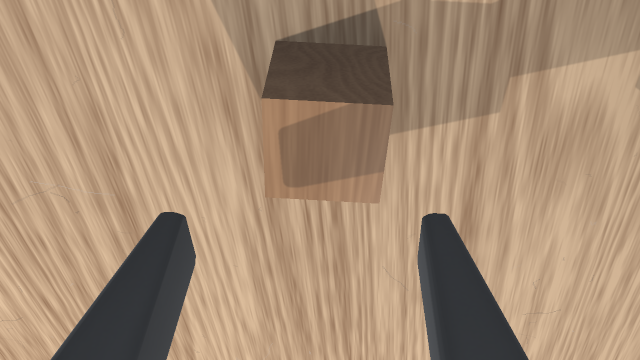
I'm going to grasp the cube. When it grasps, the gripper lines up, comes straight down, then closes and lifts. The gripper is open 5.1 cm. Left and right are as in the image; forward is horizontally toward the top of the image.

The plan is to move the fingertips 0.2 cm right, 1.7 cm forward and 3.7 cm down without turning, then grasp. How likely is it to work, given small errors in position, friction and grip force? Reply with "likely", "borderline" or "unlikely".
likely

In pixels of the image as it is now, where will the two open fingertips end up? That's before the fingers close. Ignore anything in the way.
(219, 88) and (419, 86)

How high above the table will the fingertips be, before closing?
1.3 cm

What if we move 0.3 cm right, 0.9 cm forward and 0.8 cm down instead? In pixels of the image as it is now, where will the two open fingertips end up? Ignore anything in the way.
(206, 183) and (436, 183)

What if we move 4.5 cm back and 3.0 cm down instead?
(233, 268) and (393, 269)
